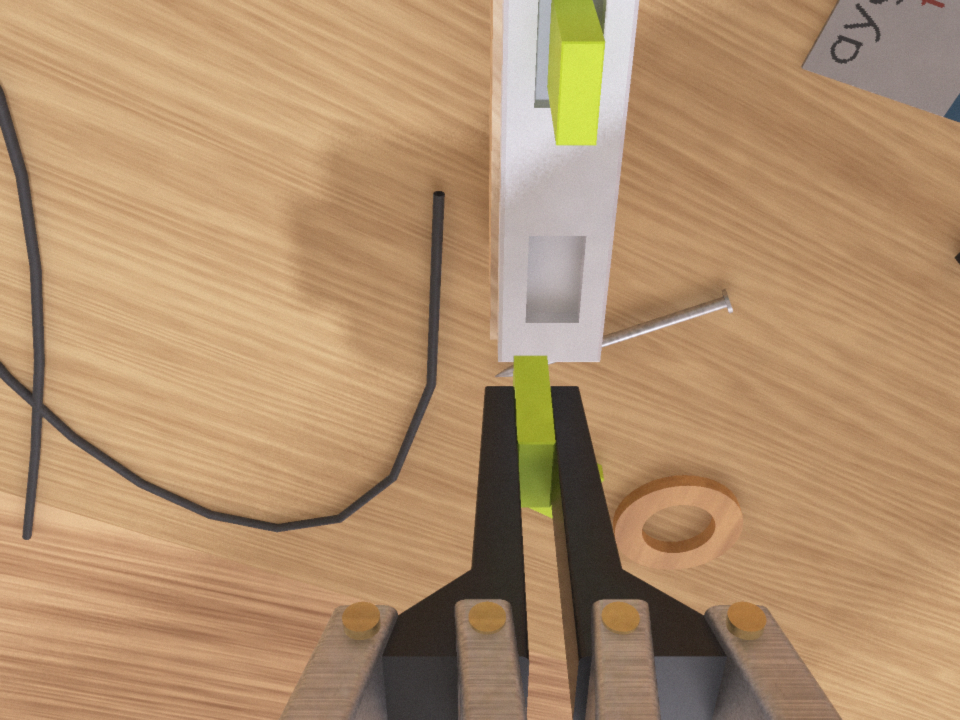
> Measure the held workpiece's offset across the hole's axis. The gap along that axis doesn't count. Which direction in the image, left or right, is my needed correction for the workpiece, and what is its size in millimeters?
Right, 6 mm

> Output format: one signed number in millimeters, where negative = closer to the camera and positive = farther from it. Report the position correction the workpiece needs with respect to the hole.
-11
